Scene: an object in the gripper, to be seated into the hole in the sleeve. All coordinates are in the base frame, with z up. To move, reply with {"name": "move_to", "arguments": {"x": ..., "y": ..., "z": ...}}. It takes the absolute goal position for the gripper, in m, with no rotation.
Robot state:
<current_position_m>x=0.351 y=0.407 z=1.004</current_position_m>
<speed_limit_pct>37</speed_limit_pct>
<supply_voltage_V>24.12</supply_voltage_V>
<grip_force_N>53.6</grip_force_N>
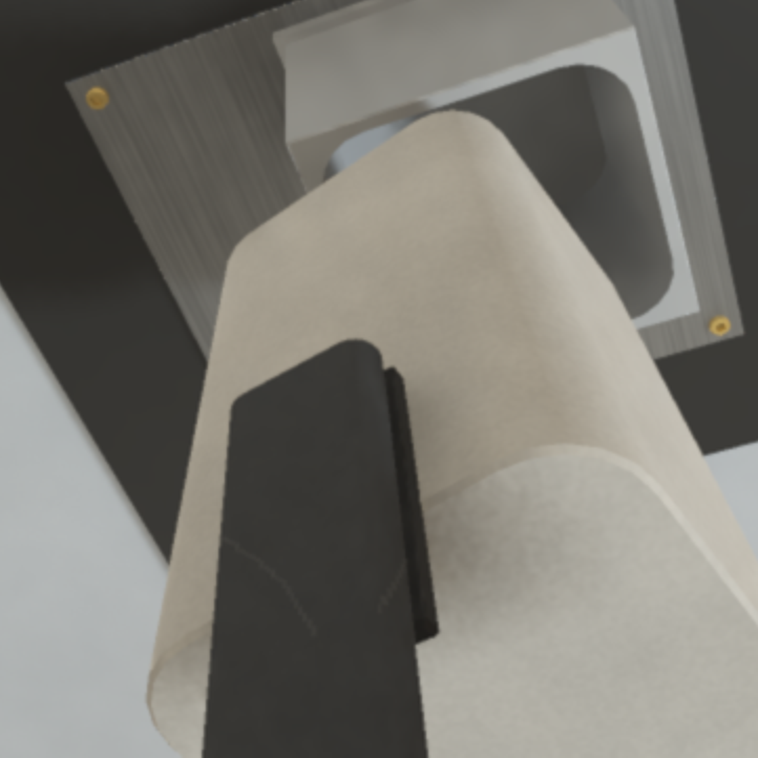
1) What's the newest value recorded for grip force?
53.6 N

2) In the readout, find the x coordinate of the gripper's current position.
0.351 m
